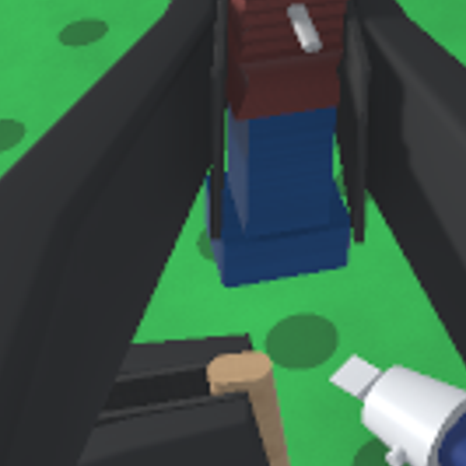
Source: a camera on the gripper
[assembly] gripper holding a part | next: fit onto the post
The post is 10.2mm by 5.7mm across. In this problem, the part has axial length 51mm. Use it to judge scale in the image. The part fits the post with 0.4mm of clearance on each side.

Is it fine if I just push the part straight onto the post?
Not yet. Tilt the part's back end 8.5° left and 7.1° to the far side, pivoting on its leading end. Twist it 13.8° clockwise, as seen from its back end. Move the part 8.9 mm left. Then guide it straight on.
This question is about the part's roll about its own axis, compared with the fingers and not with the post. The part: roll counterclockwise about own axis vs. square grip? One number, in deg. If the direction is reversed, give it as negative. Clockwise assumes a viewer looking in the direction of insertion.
+13.8
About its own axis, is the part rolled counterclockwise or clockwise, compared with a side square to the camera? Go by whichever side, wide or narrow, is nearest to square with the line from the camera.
counterclockwise
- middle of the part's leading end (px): (274, 241)
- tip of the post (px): (239, 367)
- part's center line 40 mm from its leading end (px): (283, 29)
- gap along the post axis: 22.7 mm
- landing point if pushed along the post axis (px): (294, 354)
